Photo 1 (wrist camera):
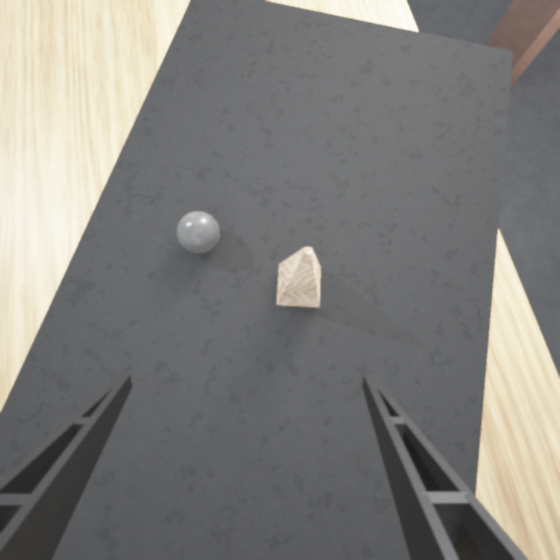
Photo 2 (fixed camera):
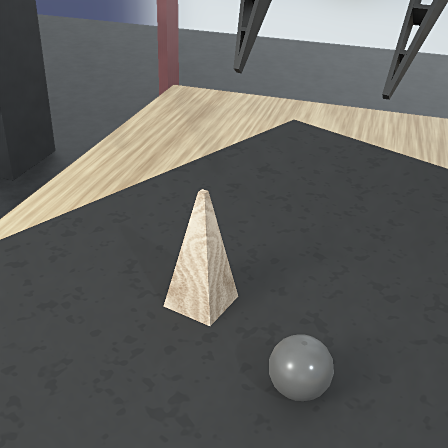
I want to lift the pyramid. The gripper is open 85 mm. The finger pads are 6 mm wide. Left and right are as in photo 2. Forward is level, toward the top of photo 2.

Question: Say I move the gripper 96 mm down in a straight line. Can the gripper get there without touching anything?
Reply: Yes.
